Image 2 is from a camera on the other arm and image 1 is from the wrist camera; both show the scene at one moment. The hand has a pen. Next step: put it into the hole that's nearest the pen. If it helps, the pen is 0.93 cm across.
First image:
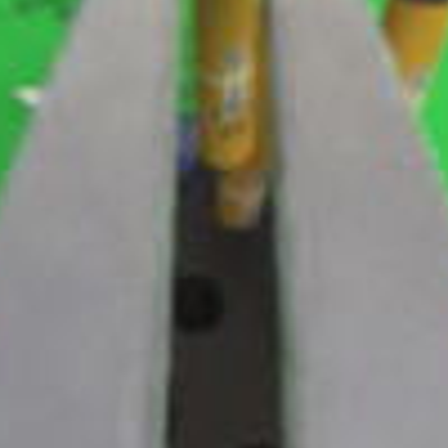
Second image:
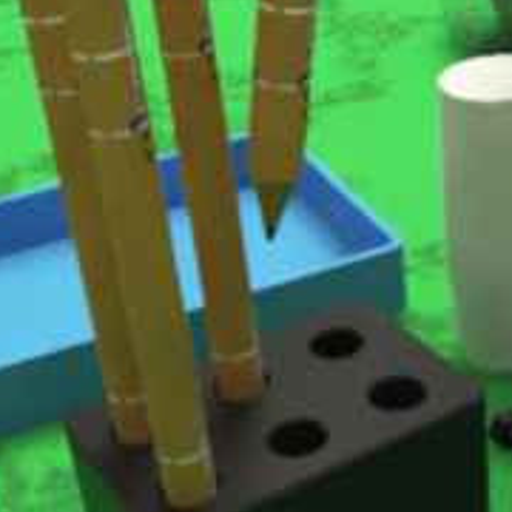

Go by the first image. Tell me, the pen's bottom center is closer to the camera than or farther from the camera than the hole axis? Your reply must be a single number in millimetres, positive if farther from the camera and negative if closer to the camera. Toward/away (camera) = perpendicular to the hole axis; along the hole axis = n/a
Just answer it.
0
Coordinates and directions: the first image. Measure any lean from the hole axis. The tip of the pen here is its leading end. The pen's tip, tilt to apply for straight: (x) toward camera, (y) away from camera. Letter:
x
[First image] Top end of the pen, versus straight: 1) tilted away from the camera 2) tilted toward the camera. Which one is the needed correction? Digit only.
1
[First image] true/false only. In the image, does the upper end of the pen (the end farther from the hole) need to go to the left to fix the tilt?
false
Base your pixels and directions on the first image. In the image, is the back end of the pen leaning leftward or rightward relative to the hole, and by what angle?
Leftward, 6°
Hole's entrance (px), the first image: (194, 300)
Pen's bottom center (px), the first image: (224, 173)
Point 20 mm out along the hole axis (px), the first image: (207, 241)
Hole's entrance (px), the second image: (297, 437)
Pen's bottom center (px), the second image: (269, 240)
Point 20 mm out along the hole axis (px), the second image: (284, 345)
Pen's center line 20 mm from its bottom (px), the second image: (278, 127)
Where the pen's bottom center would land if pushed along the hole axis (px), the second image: (296, 436)
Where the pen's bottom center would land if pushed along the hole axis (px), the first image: (195, 301)
